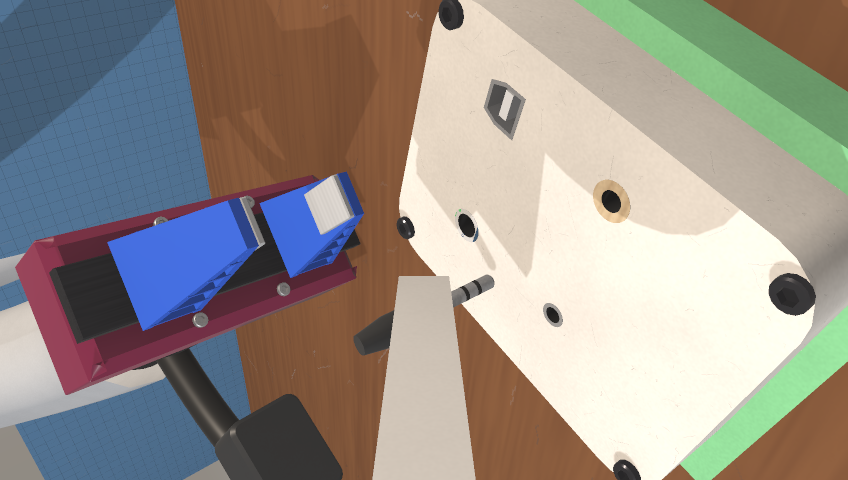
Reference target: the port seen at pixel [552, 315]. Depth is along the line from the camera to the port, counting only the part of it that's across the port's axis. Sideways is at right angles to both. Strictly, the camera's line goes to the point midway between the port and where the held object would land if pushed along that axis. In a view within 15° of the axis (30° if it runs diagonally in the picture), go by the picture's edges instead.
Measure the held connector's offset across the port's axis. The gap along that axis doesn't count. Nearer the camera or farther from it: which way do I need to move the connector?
Nearer the camera.

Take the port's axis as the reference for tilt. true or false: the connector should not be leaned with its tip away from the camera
false

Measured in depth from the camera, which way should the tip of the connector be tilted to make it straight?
Away from the camera

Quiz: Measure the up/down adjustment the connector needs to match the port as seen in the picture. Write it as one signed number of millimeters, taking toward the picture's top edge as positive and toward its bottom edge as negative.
-13.6 mm

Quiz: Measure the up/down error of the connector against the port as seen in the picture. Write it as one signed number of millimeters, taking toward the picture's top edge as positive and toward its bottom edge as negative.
+13.6 mm
